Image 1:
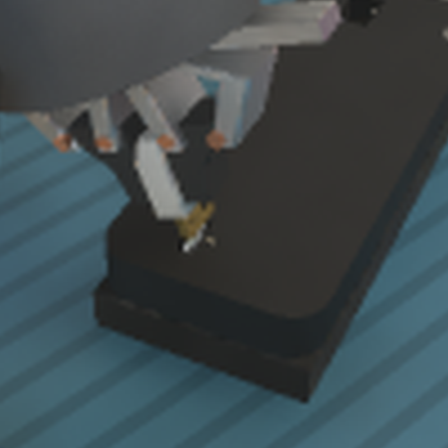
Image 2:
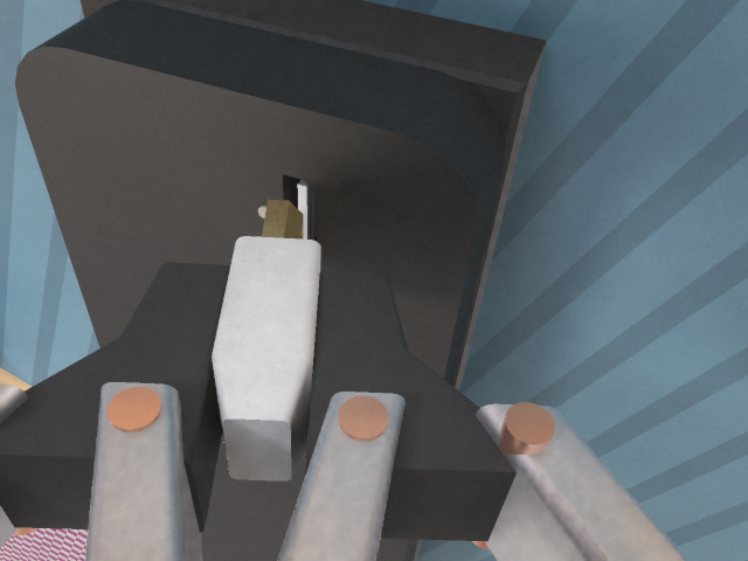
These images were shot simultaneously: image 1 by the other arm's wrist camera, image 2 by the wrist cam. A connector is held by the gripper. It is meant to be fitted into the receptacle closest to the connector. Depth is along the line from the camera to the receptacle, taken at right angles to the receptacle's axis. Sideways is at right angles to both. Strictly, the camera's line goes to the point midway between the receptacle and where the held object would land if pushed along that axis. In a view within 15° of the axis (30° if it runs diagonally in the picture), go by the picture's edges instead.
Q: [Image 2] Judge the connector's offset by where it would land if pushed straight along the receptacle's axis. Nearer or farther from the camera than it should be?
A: farther
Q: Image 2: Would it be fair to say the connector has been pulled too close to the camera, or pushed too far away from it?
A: pushed
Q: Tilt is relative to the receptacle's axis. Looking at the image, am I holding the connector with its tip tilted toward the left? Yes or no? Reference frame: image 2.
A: Yes
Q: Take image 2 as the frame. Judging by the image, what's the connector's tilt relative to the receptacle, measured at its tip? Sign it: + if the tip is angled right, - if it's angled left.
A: -18.2°
